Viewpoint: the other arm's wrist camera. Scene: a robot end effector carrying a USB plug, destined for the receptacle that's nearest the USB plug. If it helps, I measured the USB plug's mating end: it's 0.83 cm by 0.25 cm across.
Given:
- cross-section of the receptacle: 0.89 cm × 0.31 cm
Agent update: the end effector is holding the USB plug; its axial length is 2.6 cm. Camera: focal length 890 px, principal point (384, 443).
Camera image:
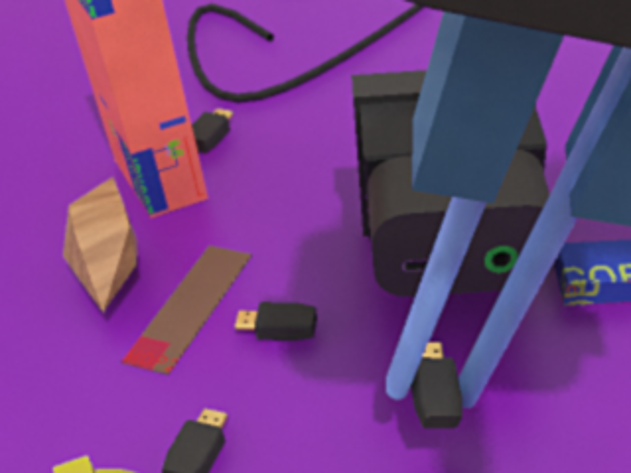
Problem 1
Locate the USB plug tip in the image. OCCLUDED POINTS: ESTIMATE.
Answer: (426, 344)
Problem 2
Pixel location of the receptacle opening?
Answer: (418, 265)
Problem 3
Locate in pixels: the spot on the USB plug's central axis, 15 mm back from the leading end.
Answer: (435, 388)
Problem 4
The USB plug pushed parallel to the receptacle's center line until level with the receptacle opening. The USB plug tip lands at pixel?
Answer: (418, 280)
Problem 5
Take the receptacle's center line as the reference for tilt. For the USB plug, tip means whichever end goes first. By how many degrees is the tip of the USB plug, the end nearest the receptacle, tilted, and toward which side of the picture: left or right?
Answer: 3° to the left
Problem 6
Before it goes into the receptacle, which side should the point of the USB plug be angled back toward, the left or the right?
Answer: It should be angled back toward the right.
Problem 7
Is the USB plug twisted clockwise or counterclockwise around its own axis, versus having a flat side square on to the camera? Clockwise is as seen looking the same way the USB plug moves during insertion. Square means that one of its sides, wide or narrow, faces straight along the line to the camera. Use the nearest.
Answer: Clockwise
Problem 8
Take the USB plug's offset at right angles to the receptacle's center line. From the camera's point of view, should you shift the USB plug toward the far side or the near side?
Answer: The near side
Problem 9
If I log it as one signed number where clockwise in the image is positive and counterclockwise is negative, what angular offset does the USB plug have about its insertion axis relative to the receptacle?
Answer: 14°
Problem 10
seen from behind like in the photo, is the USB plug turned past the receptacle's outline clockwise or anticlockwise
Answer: clockwise
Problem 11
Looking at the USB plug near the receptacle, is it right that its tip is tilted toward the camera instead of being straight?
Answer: Yes
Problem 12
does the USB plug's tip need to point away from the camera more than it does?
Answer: yes
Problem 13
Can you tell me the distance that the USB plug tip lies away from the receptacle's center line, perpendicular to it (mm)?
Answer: 5.6
